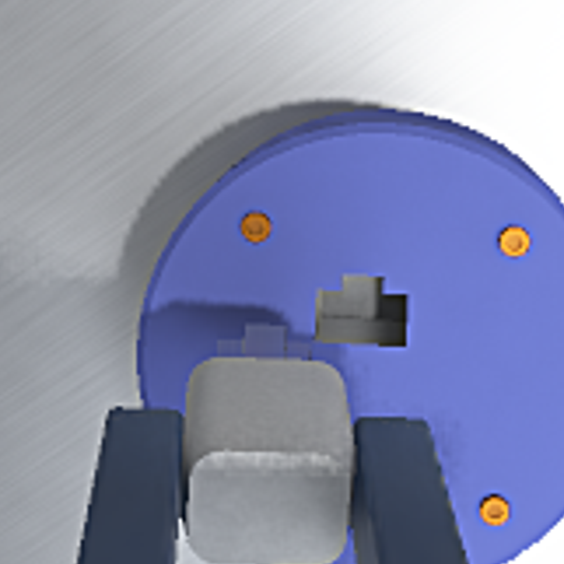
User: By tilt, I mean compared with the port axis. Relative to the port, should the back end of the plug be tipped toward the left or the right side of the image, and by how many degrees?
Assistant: Toward the left side, 7 degrees

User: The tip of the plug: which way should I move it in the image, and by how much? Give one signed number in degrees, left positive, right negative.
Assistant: -7°

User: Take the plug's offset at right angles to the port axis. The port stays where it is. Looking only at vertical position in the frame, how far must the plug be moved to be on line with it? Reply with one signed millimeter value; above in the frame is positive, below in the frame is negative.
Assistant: +4.3 mm

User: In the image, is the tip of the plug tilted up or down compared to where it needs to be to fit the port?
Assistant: up

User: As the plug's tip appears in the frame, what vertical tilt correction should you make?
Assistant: Tip tilted down

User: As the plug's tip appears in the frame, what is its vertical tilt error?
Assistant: Tip tilted up

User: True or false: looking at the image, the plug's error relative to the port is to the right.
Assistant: False

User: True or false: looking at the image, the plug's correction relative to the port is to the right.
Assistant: True

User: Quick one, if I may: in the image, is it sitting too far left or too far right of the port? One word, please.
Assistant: left
